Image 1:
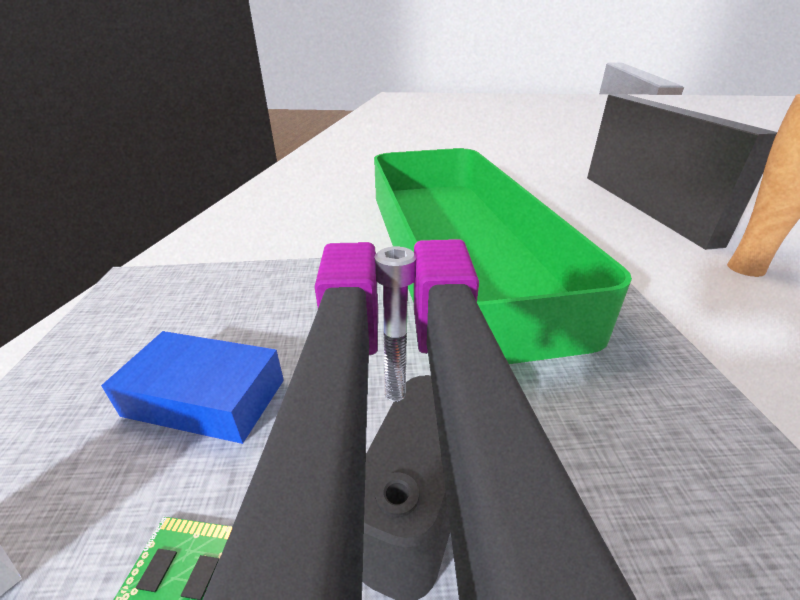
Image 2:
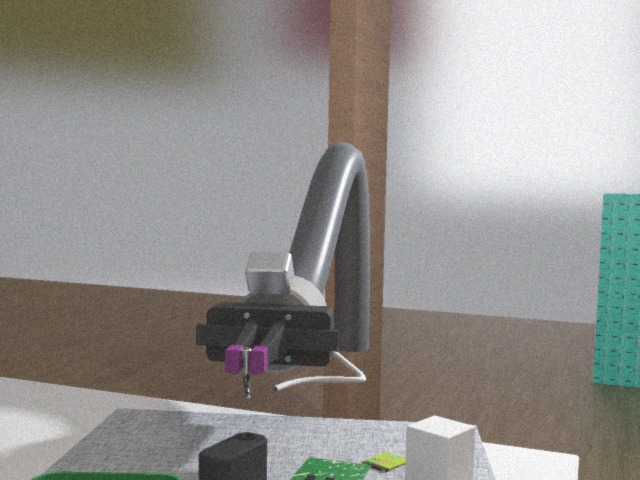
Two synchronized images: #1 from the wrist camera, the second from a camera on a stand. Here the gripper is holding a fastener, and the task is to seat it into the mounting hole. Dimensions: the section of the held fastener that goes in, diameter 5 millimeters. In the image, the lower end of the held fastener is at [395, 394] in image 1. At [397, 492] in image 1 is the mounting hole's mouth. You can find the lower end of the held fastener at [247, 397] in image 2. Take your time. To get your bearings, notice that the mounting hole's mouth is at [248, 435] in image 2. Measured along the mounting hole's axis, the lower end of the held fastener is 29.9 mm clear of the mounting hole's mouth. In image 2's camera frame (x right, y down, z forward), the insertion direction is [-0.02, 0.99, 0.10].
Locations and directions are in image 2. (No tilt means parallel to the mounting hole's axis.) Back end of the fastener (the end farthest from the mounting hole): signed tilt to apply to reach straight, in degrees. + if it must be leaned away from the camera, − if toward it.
3°
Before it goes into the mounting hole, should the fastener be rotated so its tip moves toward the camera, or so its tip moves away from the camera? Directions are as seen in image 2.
It should be rotated so its tip moves toward the camera.
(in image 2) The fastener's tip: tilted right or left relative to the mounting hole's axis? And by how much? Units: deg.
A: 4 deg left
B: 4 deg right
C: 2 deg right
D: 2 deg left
C
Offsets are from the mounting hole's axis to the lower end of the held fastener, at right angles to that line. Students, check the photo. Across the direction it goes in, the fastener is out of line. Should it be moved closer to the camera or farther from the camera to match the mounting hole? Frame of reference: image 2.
Farther
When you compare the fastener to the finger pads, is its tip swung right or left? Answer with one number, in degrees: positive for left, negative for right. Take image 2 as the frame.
-1
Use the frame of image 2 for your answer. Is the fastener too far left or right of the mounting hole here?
left
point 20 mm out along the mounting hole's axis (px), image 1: [396, 443]
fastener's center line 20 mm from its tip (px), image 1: [395, 322]
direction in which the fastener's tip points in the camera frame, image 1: [0.00, 0.85, 0.53]
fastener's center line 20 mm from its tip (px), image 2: [246, 369]
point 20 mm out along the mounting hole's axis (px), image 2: [248, 408]
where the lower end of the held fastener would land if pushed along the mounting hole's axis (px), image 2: [246, 437]
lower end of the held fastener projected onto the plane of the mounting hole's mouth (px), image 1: [396, 471]
